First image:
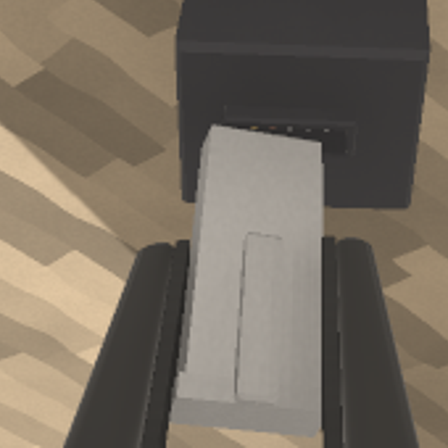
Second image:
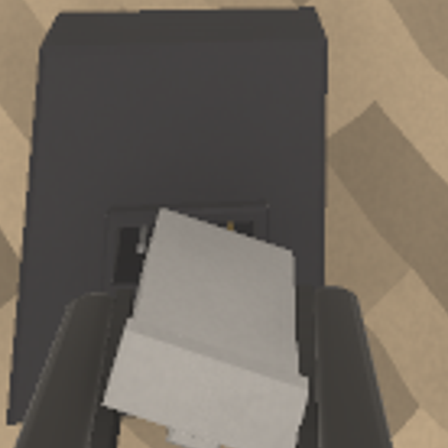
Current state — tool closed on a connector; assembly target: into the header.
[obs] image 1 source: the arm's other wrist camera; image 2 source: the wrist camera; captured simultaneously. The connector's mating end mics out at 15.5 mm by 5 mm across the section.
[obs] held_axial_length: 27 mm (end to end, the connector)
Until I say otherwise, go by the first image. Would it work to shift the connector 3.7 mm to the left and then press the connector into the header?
Not yet. That move goes the wrong way. Tilt the connector's tail end 2.8° to the left, pivoting on its tip. Twist it 16.3° anticlockwise, as seen from its tail end. Shift the connector 3.7 mm to the right. Then slide it straight in.
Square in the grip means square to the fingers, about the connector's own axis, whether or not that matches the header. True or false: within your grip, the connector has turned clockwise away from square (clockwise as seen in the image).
True
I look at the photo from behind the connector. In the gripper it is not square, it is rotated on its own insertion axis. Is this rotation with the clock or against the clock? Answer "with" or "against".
with
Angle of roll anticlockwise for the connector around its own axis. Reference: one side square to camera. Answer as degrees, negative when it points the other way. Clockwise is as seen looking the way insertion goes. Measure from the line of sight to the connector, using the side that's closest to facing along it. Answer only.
-14.9
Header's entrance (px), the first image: [289, 140]
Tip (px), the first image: [262, 143]
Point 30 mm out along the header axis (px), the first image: [266, 445]
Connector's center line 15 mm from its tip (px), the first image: [254, 276]
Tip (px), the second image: [219, 254]
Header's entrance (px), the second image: [186, 252]
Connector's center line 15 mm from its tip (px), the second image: [213, 323]
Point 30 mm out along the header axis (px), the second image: [179, 411]
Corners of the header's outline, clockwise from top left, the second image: [116, 227], [258, 221], [256, 277], [112, 284]
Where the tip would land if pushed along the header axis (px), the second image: [219, 252]
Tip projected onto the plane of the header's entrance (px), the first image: [262, 138]
